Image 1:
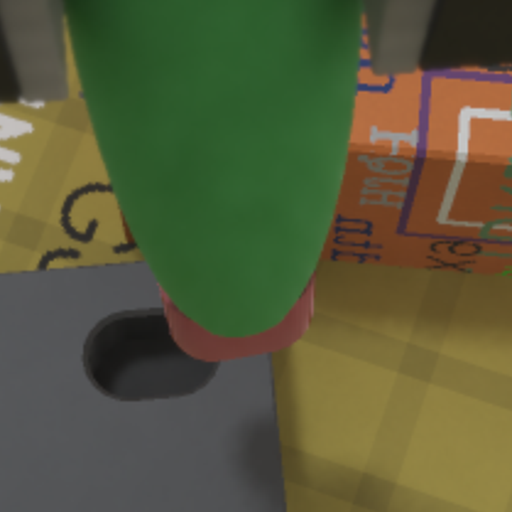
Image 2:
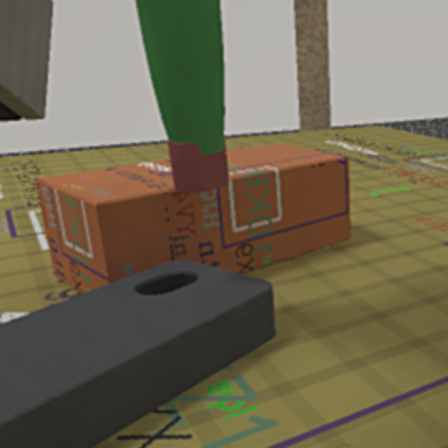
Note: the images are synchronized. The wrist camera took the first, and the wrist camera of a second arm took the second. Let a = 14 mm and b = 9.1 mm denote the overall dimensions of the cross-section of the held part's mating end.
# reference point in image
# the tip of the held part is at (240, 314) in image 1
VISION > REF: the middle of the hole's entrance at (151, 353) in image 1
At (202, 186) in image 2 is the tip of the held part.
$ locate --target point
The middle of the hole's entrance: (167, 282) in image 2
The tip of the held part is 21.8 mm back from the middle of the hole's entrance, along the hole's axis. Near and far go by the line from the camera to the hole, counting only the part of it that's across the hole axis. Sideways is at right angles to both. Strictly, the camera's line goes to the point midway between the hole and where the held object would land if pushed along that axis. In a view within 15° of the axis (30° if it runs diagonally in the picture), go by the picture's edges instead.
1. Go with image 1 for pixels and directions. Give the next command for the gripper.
Roll the held part 5° clockwise, as seen from its back end. Shift the held part 10 mm left and 5 mm away from the camera. Then push it straight in.
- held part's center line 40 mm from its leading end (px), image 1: (222, 102)
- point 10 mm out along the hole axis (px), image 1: (145, 322)
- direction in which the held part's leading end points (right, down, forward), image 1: [0.04, 0.25, 0.97]
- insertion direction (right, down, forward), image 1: [0.02, 0.25, 0.97]
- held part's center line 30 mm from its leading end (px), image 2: (185, 50)
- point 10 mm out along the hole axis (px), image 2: (162, 242)
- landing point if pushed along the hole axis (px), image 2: (212, 272)
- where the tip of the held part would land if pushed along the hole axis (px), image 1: (241, 383)
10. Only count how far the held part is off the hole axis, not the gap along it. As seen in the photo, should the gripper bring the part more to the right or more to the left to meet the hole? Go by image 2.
It should bring it more to the left.
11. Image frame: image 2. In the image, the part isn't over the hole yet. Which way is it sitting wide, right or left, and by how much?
Right, 10 mm
